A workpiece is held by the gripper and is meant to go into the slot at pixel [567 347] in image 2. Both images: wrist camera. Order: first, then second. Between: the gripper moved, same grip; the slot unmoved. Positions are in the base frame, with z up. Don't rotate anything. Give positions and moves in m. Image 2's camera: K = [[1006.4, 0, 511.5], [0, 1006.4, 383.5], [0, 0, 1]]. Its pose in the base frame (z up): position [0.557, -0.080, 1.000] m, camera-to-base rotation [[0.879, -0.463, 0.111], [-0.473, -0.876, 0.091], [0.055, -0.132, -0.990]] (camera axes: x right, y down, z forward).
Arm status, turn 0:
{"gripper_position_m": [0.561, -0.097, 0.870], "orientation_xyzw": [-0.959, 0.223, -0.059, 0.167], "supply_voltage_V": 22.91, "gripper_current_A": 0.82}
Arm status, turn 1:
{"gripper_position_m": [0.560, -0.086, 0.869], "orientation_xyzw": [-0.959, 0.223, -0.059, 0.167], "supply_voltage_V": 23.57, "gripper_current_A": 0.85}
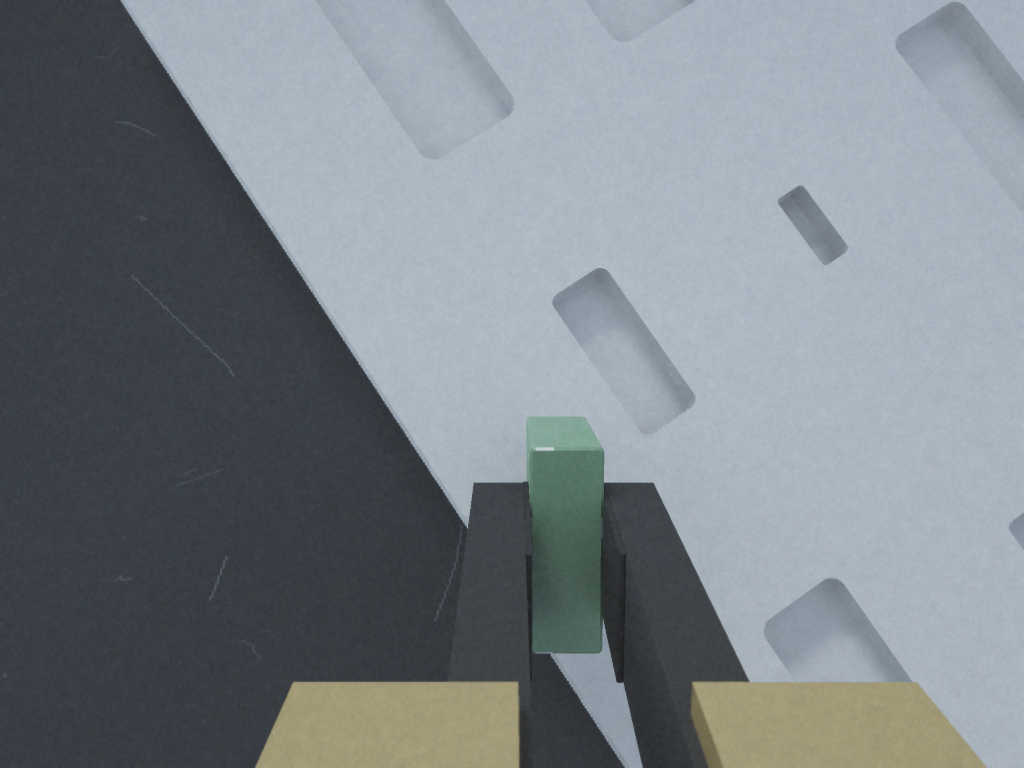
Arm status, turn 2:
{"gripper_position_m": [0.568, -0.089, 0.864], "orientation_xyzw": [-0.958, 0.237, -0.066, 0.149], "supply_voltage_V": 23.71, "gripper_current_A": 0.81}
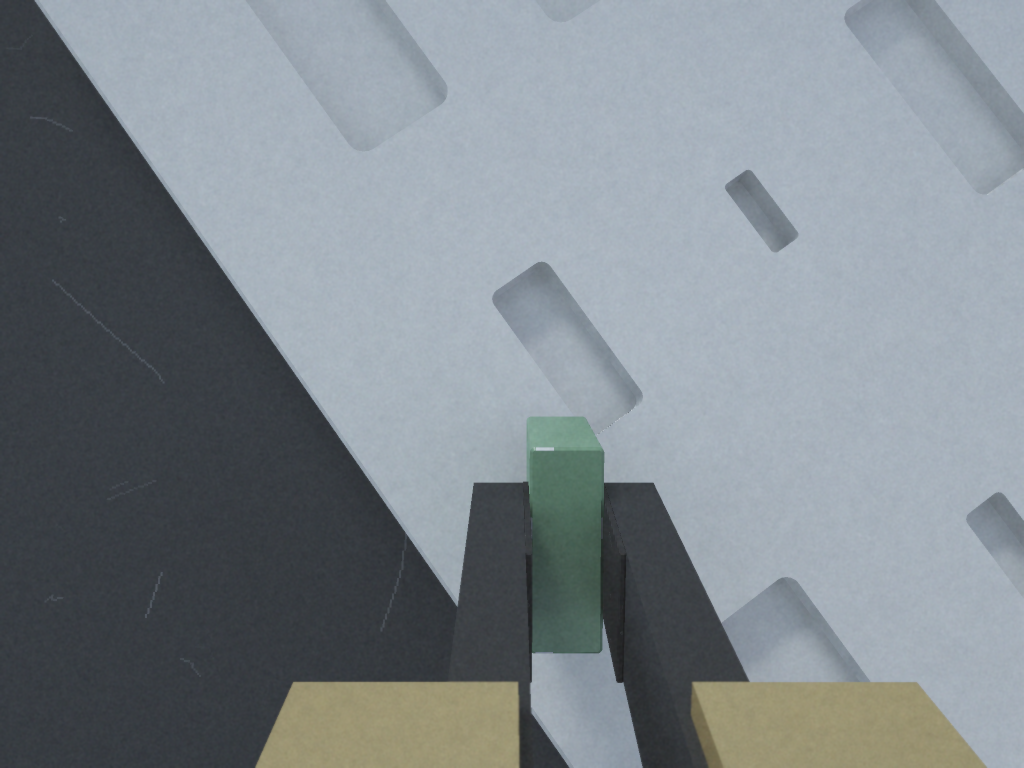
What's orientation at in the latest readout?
[-0.958, 0.237, -0.066, 0.149]
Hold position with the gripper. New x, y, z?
[0.568, -0.089, 0.864]
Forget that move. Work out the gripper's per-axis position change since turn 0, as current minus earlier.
[0.007, 0.008, -0.006]
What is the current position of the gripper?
[0.568, -0.089, 0.864]
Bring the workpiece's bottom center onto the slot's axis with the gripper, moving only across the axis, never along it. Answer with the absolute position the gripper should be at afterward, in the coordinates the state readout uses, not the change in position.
[0.582, -0.068, 0.864]
